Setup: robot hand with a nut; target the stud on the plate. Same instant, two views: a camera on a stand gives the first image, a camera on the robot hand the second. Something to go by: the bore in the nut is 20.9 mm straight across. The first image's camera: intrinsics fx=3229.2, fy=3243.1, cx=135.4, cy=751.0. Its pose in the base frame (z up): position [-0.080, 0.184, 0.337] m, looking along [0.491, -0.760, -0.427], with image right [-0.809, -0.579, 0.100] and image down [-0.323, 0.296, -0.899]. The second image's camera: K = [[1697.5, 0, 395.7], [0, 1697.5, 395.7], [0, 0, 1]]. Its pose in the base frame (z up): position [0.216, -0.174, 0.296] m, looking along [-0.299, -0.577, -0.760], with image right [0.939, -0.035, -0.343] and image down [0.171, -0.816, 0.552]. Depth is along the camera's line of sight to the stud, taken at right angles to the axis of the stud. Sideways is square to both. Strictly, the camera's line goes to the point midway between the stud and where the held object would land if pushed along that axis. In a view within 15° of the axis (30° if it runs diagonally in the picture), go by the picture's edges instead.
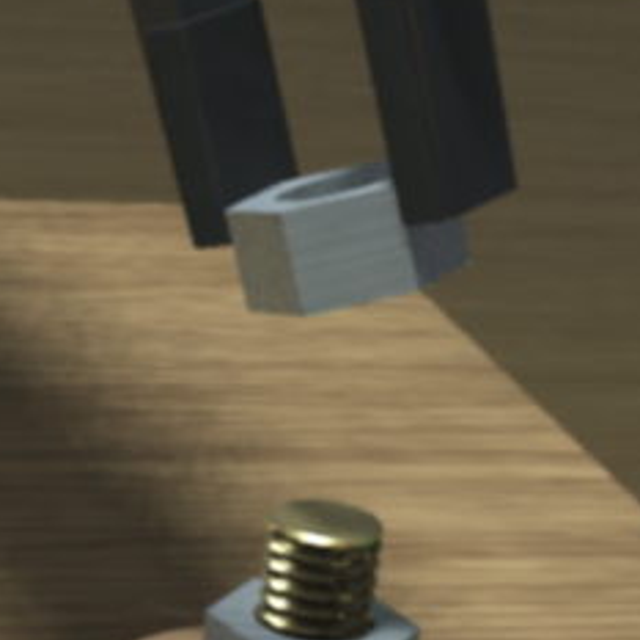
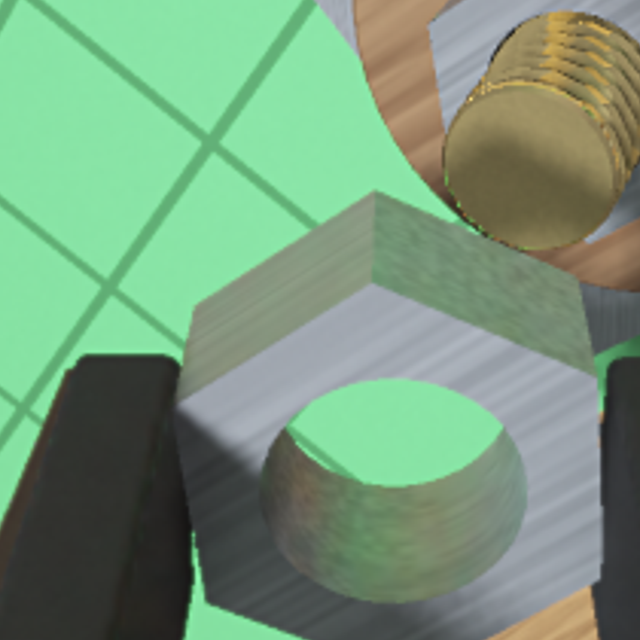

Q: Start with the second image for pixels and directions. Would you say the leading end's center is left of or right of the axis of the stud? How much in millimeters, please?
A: right, 0.1 mm

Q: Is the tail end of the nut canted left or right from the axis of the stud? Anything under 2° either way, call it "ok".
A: right

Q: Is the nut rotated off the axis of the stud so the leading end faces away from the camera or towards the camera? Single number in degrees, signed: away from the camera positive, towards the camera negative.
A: 14

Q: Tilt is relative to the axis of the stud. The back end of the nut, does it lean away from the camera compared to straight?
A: No
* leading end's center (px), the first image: (359, 287)
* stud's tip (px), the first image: (327, 519)
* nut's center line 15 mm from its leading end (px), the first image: (339, 196)
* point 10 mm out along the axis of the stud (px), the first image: (335, 463)
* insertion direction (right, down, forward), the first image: [-0.10, 0.90, 0.43]
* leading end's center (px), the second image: (394, 385)
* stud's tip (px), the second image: (527, 172)
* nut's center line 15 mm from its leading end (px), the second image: (393, 481)
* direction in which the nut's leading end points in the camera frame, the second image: [0.00, -0.51, 0.86]
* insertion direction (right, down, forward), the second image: [0.34, -0.55, 0.76]
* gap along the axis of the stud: 40.4 mm
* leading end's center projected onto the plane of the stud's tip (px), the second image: (527, 173)
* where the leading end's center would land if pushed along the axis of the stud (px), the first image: (327, 519)
